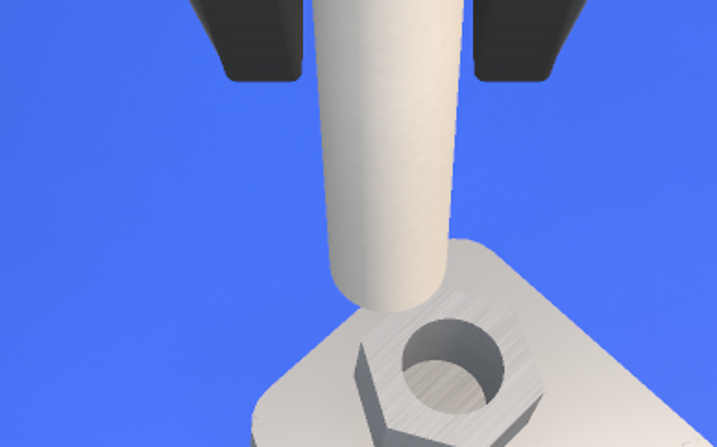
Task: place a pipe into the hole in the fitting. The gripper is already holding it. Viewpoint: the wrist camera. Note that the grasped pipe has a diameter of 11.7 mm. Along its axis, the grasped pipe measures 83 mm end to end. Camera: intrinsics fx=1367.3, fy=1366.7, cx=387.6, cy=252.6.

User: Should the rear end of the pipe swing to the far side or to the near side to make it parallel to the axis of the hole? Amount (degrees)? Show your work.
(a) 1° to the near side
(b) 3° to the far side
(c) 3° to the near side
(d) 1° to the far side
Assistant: Bottom at [388, 262]
30 mm back along its center line: [388, 63]
If it were straight, that would be at [427, 90]
The difference has a component of 16.8 px to the far side
At about 10.06 px/mm, that's 16.8 / 10.06 = 1.7 mm
Its rear end leans asin(1.7 / 30) = 3° that way, so its bottom points to the near side
Answer: c
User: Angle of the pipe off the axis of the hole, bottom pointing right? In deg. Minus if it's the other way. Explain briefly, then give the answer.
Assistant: Bottom at [388, 262]
30 mm back along its center line: [388, 63]
If it were straight, that would be at [427, 90]
The difference has a component of 46.9 px left
At about 12.3 px/mm, that's 46.9 / 12.3 = 3.8 mm
Its rear end leans asin(3.8 / 30) = 7° that way, so its bottom points right
Answer: 7
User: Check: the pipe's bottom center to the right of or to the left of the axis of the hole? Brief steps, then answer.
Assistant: Bottom at [388, 262], hole at [453, 365]
Gap along the axis ≈ 23.7 mm
Pushed straight in, it lands at [365, 357]
Its miss has a component of 85.7 px left
Scale that way ≈ 8.67 px/mm
Offset = 85.7 / 8.67 = 9.9 mm
Answer: left
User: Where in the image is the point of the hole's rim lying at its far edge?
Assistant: [465, 321]
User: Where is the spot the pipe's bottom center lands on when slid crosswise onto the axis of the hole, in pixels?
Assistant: [488, 272]
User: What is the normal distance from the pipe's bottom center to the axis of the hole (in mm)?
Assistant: 10.1
